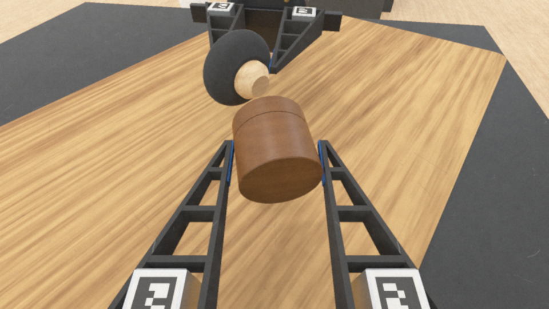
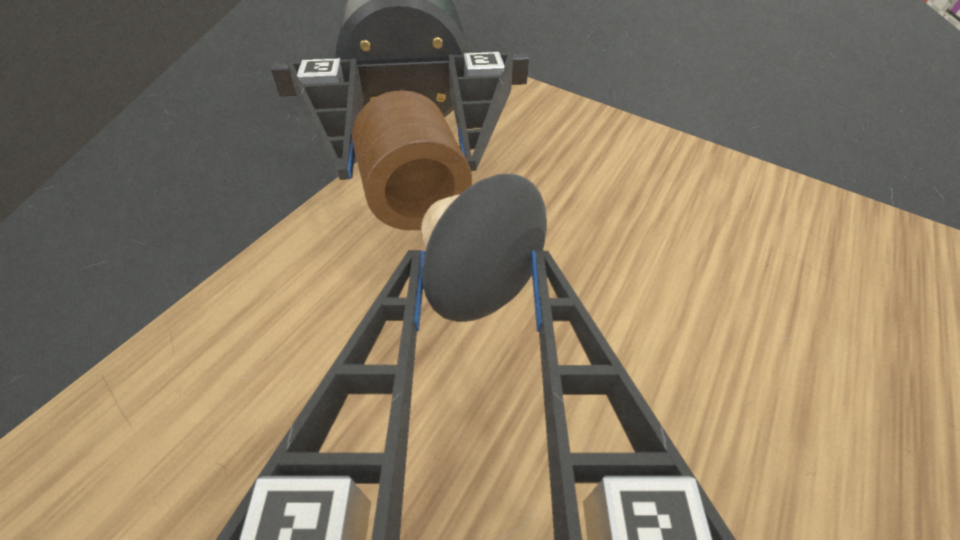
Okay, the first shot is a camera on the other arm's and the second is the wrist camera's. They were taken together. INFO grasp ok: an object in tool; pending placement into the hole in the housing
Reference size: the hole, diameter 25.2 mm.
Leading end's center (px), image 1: (260, 86)
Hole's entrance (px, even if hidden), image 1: (268, 123)
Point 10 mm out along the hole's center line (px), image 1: (265, 110)
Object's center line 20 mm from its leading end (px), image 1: (239, 71)
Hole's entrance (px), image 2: (420, 189)
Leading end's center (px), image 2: (437, 218)
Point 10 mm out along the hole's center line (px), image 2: (427, 207)
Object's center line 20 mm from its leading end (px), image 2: (485, 249)
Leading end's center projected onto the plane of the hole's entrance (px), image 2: (420, 175)
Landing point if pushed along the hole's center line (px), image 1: (267, 115)
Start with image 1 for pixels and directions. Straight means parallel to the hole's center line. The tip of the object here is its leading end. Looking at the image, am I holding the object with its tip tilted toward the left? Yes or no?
No
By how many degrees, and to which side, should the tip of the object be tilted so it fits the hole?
31° to the left
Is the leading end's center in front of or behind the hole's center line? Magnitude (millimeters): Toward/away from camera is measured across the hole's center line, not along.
In front, 5.9 mm
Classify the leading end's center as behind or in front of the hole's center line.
In front
